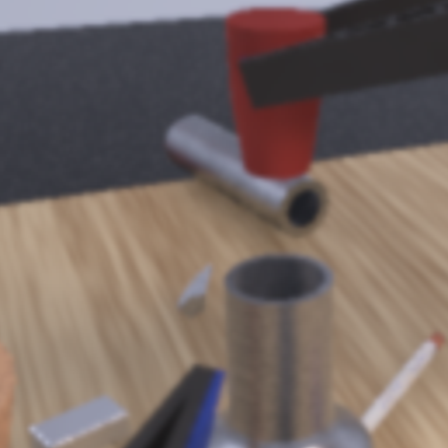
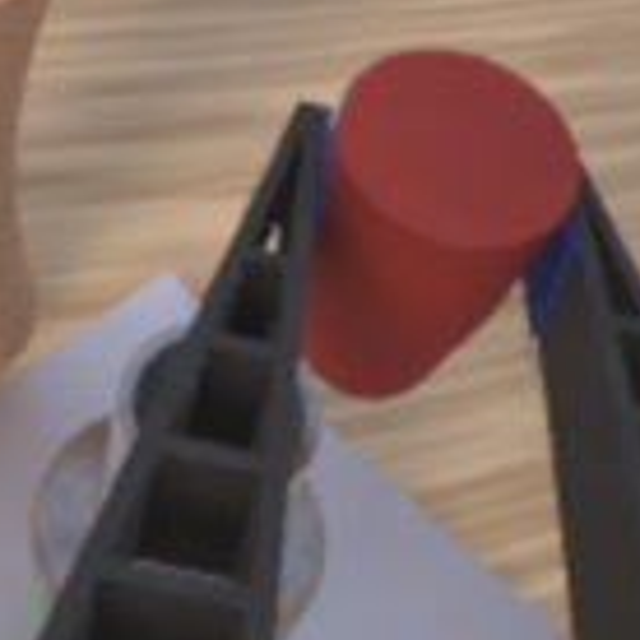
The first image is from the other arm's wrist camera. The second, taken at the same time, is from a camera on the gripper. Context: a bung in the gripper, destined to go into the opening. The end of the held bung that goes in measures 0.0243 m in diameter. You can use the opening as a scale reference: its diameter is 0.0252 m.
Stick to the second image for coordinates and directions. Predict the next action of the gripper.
Move the bung 14 mm to the left and 5 mm nearer to the camera. Then slide it straight in.
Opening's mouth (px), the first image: (279, 277)
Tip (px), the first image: (277, 167)
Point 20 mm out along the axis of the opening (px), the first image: (278, 210)
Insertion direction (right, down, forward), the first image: [-0.04, 0.93, 0.37]
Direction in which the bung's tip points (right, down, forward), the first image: [-0.04, 0.93, 0.37]
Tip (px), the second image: (366, 336)
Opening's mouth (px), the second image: (220, 408)
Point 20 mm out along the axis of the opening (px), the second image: (240, 345)
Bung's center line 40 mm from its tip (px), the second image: (455, 153)
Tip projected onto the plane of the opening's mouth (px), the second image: (325, 418)
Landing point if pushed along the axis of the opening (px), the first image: (279, 252)
